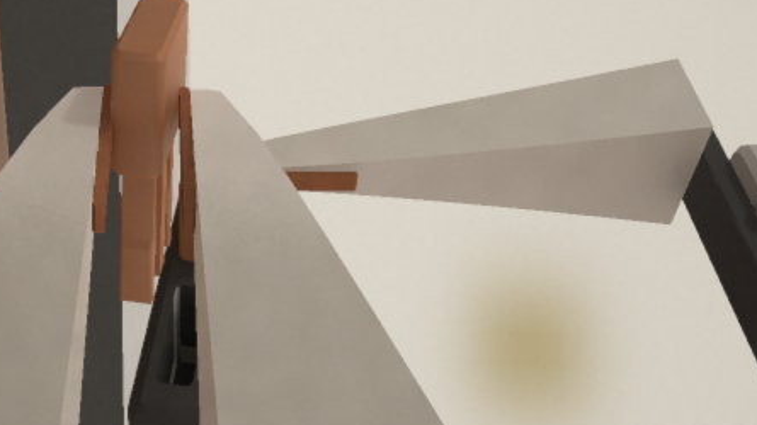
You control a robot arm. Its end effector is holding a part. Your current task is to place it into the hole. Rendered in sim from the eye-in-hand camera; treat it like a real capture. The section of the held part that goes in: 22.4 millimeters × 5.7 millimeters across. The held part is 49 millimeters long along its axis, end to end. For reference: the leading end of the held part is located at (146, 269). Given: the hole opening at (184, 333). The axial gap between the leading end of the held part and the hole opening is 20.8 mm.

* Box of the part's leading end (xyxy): [119, 237, 170, 304]
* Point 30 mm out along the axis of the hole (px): (183, 232)
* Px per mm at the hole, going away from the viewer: 4.2
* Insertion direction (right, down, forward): [0.01, 0.74, 0.67]
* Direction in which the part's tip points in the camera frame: [-0.03, 0.89, 0.46]
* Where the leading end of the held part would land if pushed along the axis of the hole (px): (148, 337)
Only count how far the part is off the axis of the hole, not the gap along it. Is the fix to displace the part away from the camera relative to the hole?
Yes
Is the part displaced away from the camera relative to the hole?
No
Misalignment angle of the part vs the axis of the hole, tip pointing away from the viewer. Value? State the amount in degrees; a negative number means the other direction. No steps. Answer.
-14.8
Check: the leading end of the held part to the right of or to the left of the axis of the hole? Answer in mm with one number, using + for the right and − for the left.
-6.9
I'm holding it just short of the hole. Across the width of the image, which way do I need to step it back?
To the right.
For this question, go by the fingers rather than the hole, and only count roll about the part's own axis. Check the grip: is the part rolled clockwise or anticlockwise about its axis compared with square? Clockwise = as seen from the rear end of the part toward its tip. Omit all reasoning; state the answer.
Clockwise
